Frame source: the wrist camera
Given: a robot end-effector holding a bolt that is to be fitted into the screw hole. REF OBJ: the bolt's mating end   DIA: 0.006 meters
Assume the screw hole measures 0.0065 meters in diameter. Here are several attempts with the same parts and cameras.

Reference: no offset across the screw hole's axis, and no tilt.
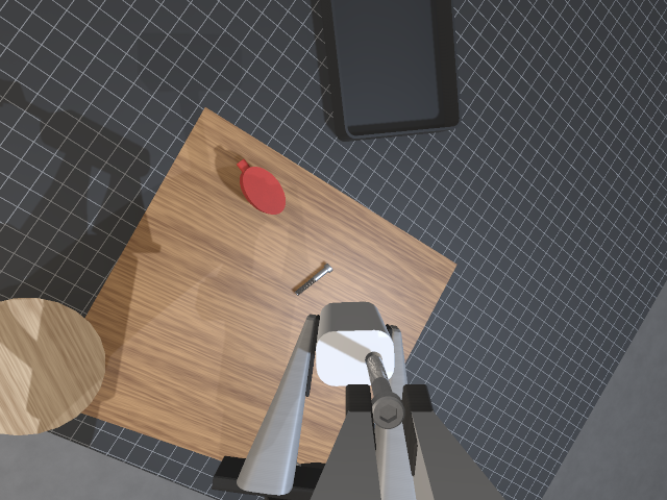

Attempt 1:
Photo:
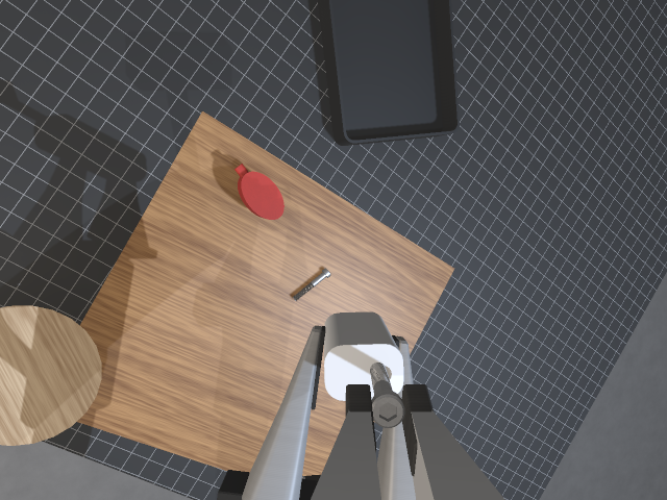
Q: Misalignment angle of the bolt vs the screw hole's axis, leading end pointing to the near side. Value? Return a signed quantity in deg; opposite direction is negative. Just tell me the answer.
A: -5

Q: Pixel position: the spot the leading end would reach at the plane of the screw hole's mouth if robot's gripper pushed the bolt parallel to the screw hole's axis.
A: (377, 369)

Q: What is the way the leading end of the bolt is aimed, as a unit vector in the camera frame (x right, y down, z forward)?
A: [0.03, -0.01, 1.00]

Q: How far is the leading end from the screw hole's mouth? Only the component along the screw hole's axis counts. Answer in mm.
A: 0.4 mm
